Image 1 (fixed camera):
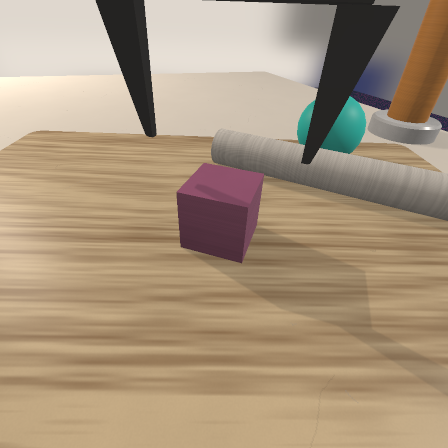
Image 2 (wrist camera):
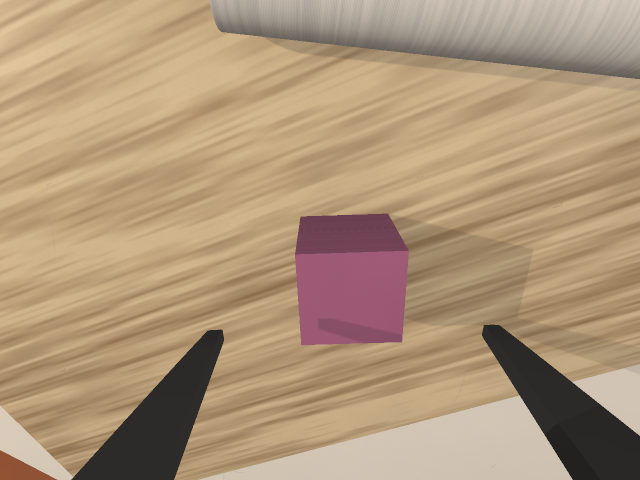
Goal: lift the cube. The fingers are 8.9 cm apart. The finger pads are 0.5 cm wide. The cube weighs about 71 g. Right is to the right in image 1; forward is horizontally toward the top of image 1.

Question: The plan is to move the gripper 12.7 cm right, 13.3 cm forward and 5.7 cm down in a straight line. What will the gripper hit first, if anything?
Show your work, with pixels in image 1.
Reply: Path of the gripper's tip: [223, 148] to [335, 155]
Height above the table: 6.4 cm to 0.7 cm
After 10.3 cm, a finger hits the rod at [360, 162].
Answer: The rod
